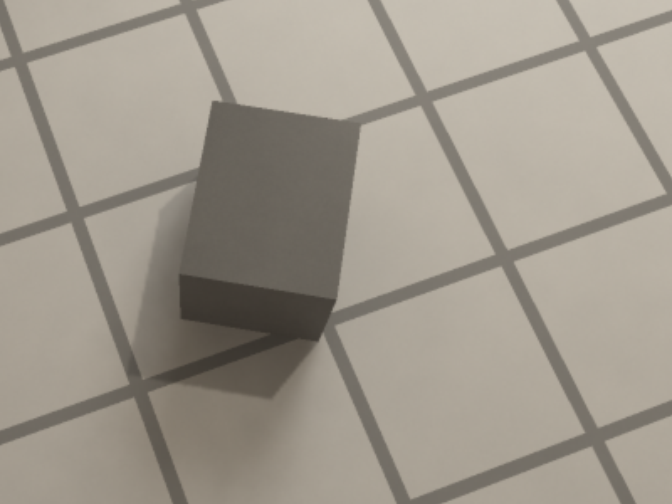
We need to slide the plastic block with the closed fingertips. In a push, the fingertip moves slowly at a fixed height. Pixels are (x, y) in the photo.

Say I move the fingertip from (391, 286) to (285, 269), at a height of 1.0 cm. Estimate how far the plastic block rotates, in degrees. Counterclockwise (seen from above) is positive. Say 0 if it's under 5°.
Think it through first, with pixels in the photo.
In the photo, it goes mostly left.
The center of mass is at (267, 225). Projected to the push's height, it's at (265, 236).
The push's line passes below the center of mass.
Pushing left, below the center of mass, turns it clockwise.
Answer: -27
